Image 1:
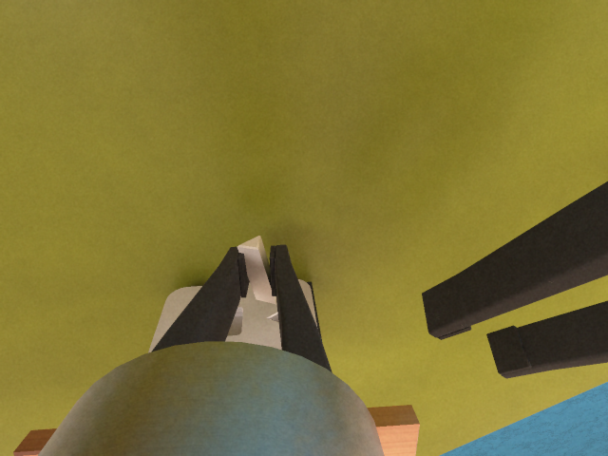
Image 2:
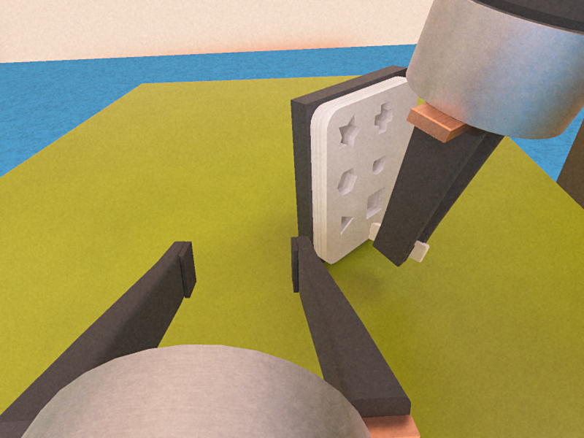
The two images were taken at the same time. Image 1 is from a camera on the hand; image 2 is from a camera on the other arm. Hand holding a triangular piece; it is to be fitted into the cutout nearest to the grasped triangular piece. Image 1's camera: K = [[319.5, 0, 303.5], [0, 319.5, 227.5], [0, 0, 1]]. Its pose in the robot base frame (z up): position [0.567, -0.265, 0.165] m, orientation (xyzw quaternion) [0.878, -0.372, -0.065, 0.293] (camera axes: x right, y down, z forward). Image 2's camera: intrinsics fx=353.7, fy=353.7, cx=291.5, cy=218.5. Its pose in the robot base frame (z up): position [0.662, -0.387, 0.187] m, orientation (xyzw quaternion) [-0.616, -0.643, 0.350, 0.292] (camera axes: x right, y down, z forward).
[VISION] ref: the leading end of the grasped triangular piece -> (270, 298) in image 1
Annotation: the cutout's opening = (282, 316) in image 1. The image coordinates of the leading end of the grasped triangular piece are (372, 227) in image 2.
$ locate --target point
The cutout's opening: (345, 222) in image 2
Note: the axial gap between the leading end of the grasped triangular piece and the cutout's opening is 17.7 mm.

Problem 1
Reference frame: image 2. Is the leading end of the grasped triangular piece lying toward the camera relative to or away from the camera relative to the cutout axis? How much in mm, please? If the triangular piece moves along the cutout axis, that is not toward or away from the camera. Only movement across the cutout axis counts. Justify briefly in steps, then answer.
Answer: Image 2: leading end at (372, 227), cutout at (345, 222)
Image 1: leading end at (270, 298), cutout at (282, 316)
Let g be the gap along the axis, d the offset away from image 2's camera, and s the offset downward in image 2
s ≈ -5.2 mm
In image 2 it looks 17.0 mm out along the axis: 0.86 g + 0.51 d + 0.01 s = 17.0
In image 1 it looks -6.2 mm across the axis (right is positive): -0.73 d + 0.69 s = -6.2
Solving: g = 17.7 mm, d = 3.6 mm
=> 3.6 mm away

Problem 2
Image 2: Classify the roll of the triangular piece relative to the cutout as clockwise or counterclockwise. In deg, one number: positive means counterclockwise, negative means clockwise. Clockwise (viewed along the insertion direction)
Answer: -2

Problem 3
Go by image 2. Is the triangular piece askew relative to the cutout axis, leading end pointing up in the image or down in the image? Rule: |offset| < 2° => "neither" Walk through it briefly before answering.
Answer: Leading end at (372, 227)
30 mm back along its center line: (415, 247)
If it were straight, that would be at (411, 248)
The difference has a component of 2.8 px up in the image
At about 1.62 px/mm, that's 2.8 / 1.62 = 1.7 mm
Its back end leans asin(1.7 / 30) = 3° that way, so its leading end points down in the image
=> down

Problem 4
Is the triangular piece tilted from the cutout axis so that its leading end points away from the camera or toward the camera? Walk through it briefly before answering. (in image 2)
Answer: Leading end at (372, 227)
30 mm back along its center line: (415, 247)
If it were straight, that would be at (411, 248)
The difference has a component of 3.3 px away from the camera
At about 0.58 px/mm, that's 3.3 / 0.58 = 5.7 mm
Its back end leans asin(5.7 / 30) = 11° that way, so its leading end points toward the camera
=> toward

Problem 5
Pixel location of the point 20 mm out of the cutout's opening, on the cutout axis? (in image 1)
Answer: (280, 292)

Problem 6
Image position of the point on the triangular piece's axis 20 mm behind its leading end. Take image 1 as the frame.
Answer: (260, 269)

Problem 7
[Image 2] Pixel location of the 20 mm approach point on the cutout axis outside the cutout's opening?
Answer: (369, 235)

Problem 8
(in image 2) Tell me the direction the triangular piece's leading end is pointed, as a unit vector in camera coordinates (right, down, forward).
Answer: [-0.79, -0.39, 0.47]

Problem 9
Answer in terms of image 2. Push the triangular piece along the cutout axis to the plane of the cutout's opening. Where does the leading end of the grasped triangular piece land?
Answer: (351, 217)

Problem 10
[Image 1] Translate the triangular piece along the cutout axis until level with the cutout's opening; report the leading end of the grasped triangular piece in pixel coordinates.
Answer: (272, 319)

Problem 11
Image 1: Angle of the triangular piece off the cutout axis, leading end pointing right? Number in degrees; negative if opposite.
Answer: 10

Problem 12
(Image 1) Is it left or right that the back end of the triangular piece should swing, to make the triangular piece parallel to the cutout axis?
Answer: right

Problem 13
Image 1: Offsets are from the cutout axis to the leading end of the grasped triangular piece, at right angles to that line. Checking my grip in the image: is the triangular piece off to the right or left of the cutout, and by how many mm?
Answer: Left, 6.2 mm

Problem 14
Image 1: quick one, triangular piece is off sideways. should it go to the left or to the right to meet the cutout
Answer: to the right
